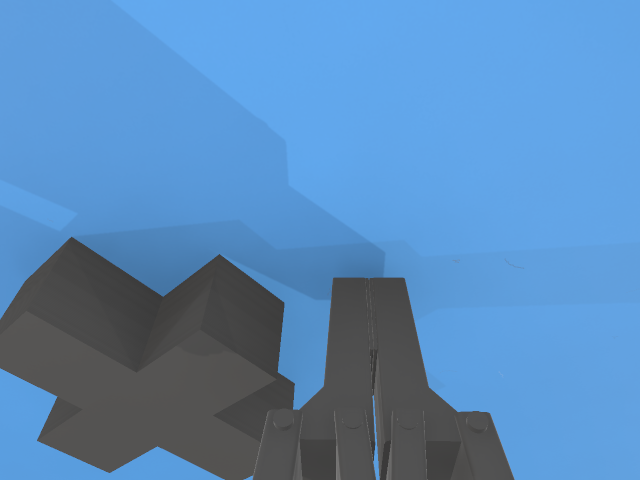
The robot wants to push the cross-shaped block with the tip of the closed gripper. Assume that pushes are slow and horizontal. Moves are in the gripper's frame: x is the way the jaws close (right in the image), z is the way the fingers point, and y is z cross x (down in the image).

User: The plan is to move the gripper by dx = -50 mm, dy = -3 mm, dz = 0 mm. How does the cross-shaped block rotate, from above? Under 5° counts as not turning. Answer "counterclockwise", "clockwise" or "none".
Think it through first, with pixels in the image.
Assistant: The push goes from (367, 302) to (200, 294).
In the image, it goes mostly left.
The center of mass is at (160, 372). Projected to the push's height, it's at (166, 351).
The push's line passes above the center of mass.
Pushing left, above the center of mass, turns it counterclockwise.
Answer: counterclockwise

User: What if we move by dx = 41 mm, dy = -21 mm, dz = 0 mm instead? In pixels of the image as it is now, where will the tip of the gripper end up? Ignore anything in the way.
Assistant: (521, 250)
